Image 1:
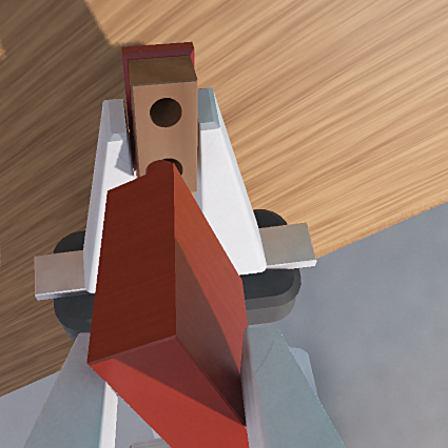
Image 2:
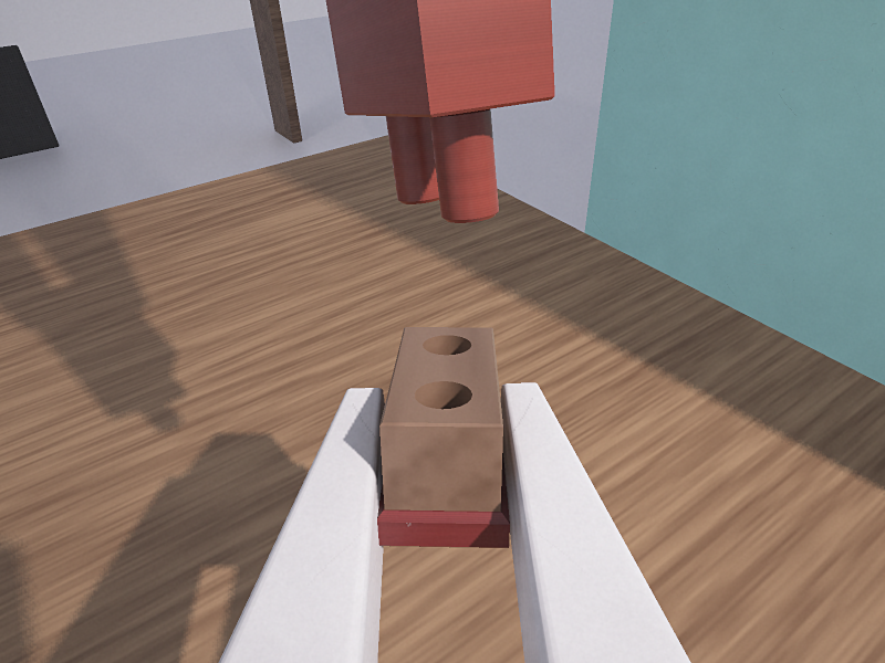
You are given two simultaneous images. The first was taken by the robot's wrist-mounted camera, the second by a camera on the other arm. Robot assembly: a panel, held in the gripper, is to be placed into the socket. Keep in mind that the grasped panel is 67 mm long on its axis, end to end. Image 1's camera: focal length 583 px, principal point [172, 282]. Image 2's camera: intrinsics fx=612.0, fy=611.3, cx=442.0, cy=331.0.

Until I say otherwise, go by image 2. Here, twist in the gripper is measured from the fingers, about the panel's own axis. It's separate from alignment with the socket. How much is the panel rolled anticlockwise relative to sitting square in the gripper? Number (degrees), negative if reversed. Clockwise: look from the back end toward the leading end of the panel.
25

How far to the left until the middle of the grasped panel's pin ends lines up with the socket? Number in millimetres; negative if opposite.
0

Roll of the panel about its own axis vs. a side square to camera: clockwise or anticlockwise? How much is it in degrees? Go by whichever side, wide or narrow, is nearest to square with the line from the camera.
21° anticlockwise

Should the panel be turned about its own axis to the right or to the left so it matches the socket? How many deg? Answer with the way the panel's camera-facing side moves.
25° left
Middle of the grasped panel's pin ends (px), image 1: [178, 200]
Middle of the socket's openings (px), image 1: [167, 143]
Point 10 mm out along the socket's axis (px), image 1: [170, 161]
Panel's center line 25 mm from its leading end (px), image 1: [180, 263]
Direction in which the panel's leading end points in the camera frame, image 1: [-0.01, -0.71, 0.70]
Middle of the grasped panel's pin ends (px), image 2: [444, 207]
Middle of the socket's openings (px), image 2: [445, 367]
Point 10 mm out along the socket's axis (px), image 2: [444, 317]
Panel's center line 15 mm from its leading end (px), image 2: [433, 112]
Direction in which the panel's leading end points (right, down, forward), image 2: [0.12, 0.92, 0.38]
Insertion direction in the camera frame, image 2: [0.01, 0.92, 0.39]
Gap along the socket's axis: 30 mm
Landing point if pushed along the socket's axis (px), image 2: [445, 367]
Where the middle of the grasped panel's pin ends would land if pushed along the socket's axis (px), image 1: [167, 143]
